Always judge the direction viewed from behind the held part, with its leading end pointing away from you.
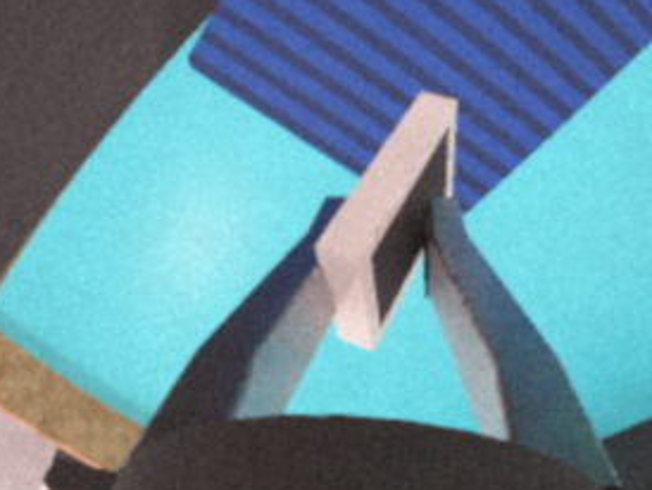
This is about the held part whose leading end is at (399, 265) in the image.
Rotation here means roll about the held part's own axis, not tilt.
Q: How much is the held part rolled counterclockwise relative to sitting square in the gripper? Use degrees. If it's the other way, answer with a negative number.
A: -22.9
